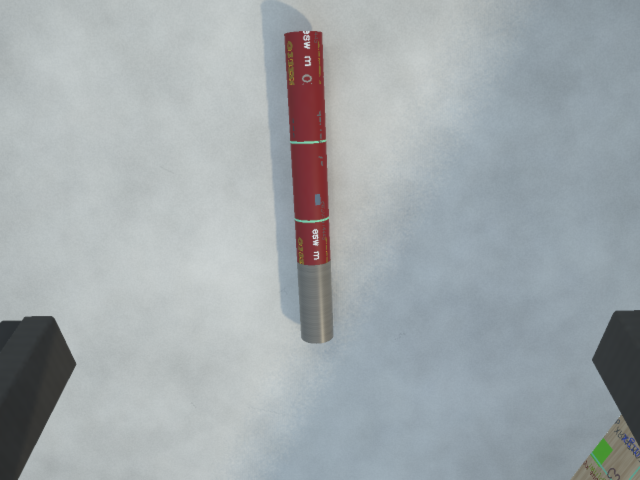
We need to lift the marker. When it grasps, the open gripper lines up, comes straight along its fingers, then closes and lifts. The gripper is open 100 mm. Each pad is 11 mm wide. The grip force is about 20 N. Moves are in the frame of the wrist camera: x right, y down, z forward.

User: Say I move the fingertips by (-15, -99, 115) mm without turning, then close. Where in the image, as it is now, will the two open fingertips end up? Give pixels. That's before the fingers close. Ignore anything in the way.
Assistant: (170, 49) and (409, 44)

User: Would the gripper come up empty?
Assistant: No.

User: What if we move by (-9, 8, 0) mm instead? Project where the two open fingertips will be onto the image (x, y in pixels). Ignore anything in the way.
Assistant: (17, 381) and (550, 378)

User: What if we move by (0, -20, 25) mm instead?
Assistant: (120, 236) and (540, 230)

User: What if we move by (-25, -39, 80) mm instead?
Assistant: (110, 183) and (397, 179)
